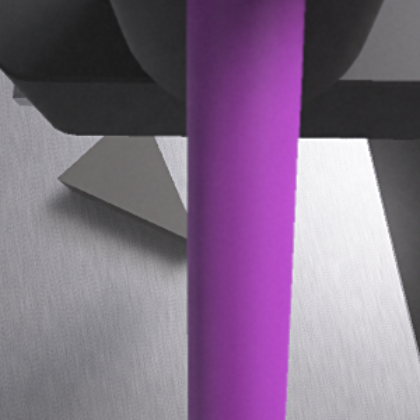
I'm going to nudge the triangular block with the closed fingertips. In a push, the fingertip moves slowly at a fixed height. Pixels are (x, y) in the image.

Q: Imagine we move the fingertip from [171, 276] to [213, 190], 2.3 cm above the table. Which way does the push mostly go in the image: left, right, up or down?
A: up

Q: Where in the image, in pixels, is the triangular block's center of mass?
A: [136, 181]

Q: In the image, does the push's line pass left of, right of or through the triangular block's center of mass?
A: Right of it

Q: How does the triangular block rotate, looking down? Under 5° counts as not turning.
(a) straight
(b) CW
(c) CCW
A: c
